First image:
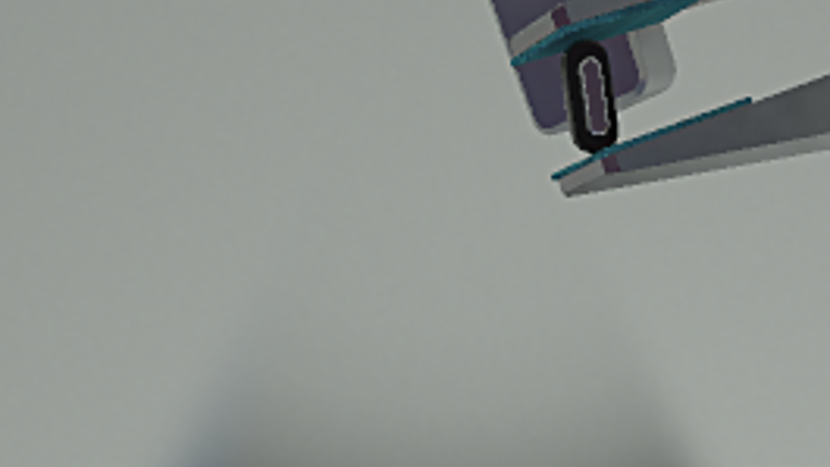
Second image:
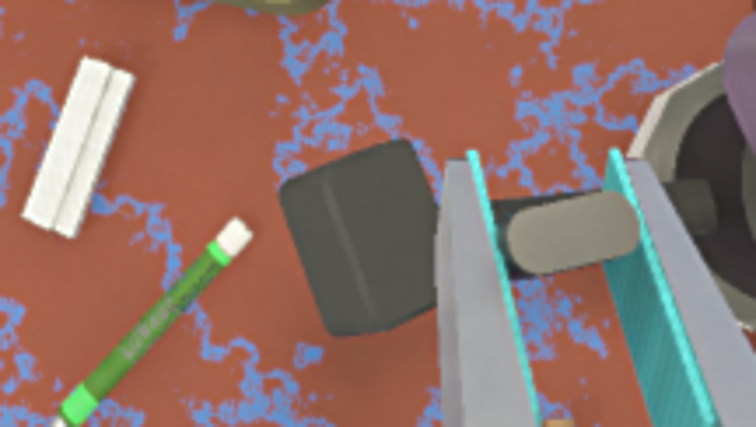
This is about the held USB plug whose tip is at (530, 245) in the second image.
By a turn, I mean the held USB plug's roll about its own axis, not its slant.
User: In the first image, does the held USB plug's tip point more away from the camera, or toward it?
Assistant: toward
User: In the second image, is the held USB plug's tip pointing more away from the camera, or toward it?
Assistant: away
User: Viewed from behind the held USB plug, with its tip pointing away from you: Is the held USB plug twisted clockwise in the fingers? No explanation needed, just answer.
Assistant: no
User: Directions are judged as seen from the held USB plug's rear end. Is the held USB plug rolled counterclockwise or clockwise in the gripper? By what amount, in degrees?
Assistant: 12 degrees counterclockwise
